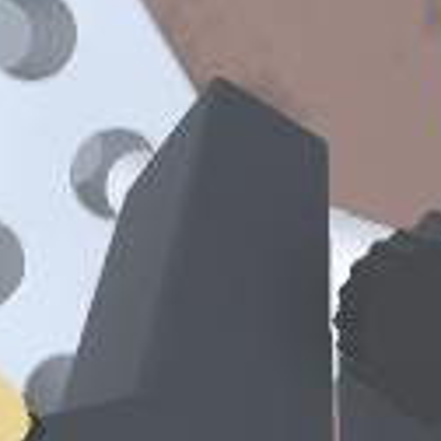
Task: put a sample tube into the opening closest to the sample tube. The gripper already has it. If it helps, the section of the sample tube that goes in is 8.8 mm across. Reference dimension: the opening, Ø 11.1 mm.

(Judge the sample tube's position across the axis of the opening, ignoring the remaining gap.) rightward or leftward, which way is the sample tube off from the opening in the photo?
rightward

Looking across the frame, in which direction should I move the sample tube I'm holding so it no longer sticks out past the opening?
To the left.

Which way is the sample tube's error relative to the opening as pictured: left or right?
Right
